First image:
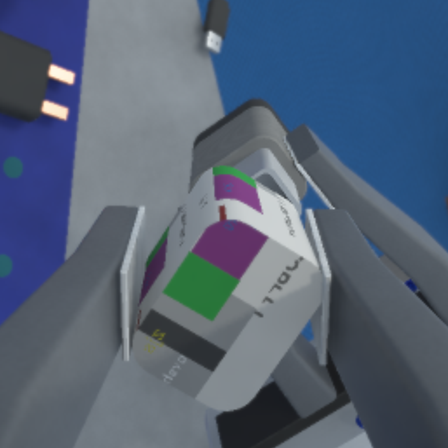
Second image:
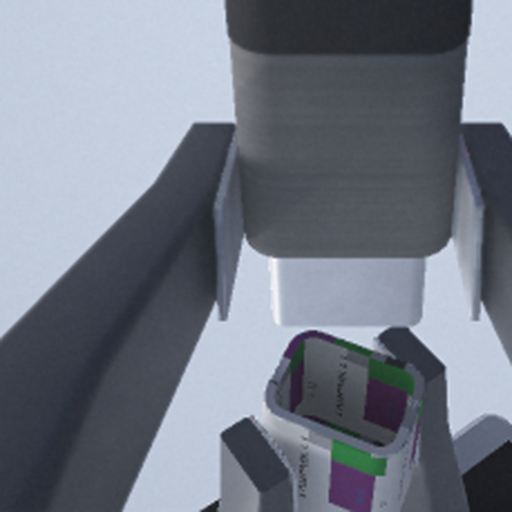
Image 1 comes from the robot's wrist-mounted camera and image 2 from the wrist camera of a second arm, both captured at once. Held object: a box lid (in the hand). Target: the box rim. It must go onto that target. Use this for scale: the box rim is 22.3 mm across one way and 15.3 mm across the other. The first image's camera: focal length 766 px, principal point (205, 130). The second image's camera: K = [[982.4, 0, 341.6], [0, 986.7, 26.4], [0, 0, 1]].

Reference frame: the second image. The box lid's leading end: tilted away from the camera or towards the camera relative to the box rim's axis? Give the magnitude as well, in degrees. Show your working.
Leading end at (345, 389)
30 mm back along its center line: (337, 478)
If it were straight, that would be at (345, 481)
The difference has a component of 2.7 px away from the camera
At about 4.6 px/mm, that's 2.7 / 4.6 = 0.6 mm
Its tail end leans asin(0.6 / 30) = 1° that way, so its leading end points towards the camera
=> towards, 1 degree
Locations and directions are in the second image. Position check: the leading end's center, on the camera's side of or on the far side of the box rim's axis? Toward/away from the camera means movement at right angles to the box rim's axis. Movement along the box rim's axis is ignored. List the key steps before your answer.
The second image: leading end at (345, 389), box rim at (347, 286)
The first image: leading end at (221, 244), box rim at (250, 213)
Let g be the gap along the axis, d the offset away from the second image's camera, and s the offset to the right in the second image
s ≈ -0.3 mm
In the second image it looks 18.7 mm out along the axis: 0.66 g - 0.75 d = 18.7
In the first image it looks -6.0 mm across the axis (right is positive): -0.5 d - 0.87 s = -6.0
Solving: g = 42.6 mm, d = 12.5 mm
=> far side
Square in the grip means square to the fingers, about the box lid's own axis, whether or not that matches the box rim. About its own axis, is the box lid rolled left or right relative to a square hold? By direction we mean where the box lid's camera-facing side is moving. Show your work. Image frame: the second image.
Across its leading end, its midline runs from (277, 363) to (415, 416)
Square in the fingers, that would run from (303, 337) to (391, 446)
So it's rolled about 32° right
=> right
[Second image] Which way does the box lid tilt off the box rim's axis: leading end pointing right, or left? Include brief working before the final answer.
Leading end at (345, 389)
30 mm back along its center line: (337, 478)
If it were straight, that would be at (345, 481)
The difference has a component of 7.4 px left
At about 4.88 px/mm, that's 7.4 / 4.88 = 1.5 mm
Its tail end leans asin(1.5 / 30) = 3° that way, so its leading end points right
=> right
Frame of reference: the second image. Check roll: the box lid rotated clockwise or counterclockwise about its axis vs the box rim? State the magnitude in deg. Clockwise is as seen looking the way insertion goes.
counterclockwise, 22 degrees
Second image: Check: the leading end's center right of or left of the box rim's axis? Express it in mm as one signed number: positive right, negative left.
-0.3
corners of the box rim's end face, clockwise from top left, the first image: (195, 214), (270, 164), (305, 212), (231, 261)
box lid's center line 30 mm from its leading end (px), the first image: (227, 317)
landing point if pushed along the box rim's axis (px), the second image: (345, 226)
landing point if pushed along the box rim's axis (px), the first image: (221, 173)
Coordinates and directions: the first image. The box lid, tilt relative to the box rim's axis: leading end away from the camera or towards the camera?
away
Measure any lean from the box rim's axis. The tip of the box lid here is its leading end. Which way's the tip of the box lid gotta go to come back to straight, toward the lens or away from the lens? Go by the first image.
Toward
